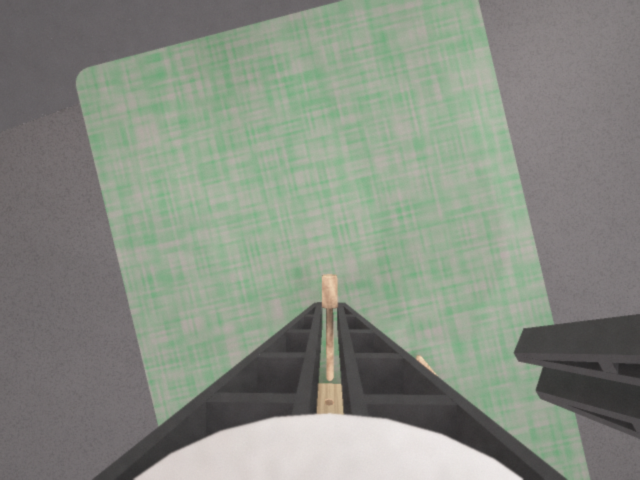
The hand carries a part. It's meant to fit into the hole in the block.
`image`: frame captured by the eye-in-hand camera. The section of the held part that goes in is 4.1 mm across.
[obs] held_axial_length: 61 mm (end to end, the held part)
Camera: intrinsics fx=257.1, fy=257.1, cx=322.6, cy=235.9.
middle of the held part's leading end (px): (329, 380)
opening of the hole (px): (329, 401)
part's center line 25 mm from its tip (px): (329, 337)
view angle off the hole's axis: 57°

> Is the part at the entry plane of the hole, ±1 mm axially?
no
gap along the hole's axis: 10.0 mm
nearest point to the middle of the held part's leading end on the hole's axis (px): (329, 384)
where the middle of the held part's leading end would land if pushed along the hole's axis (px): (329, 397)
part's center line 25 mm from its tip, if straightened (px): (329, 337)

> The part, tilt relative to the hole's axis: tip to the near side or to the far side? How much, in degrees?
0°

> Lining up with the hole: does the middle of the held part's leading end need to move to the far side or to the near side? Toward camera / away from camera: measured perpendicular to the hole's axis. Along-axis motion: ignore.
near side

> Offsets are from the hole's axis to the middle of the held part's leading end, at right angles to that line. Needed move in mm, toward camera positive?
4.0 mm
